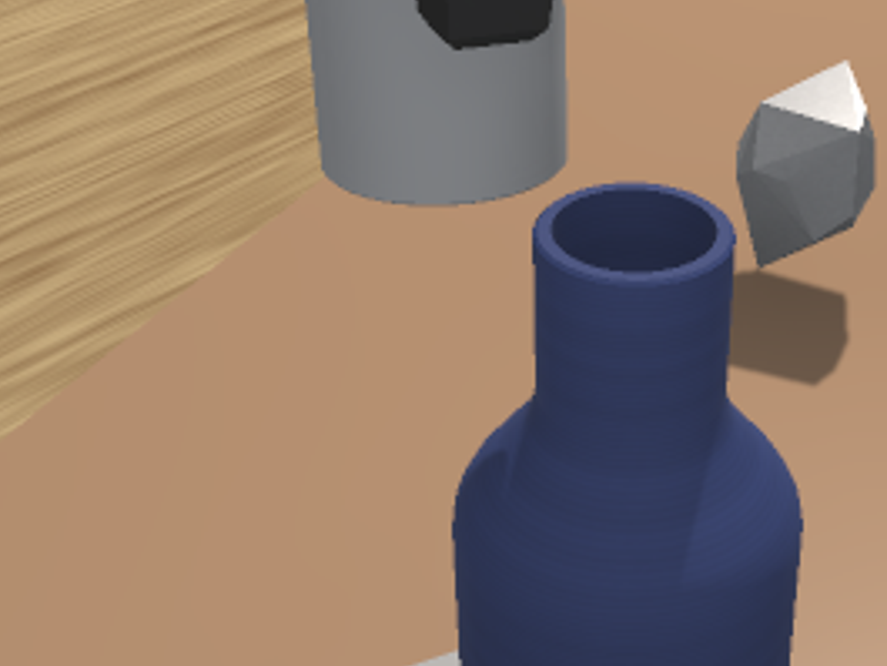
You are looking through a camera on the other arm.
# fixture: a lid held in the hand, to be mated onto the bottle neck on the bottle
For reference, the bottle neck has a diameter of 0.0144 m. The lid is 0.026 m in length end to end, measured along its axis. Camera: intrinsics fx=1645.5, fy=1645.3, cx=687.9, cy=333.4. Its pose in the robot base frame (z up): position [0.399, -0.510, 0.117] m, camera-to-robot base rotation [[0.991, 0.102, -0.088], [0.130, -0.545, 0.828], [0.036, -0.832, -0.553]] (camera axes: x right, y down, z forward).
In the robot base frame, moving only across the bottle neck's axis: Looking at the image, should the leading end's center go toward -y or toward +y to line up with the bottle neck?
-y
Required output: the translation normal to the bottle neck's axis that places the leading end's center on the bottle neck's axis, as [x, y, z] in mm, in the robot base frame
[15.0, -5.5, 0.0]
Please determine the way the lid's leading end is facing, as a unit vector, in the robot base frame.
[0.04, -0.11, -0.99]
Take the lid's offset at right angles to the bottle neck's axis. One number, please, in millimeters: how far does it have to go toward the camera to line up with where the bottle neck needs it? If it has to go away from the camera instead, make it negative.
+9 mm
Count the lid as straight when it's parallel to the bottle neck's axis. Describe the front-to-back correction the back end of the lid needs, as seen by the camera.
Leaning toward the camera
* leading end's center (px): x=445, y=160
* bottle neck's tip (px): x=634, y=229
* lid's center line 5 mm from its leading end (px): x=442, y=95
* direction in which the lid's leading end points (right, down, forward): [-0.01, 0.89, 0.46]
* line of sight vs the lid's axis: 69°
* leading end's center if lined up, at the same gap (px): x=634, y=215
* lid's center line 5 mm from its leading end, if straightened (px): x=442, y=98
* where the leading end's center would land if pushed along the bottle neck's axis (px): x=446, y=172
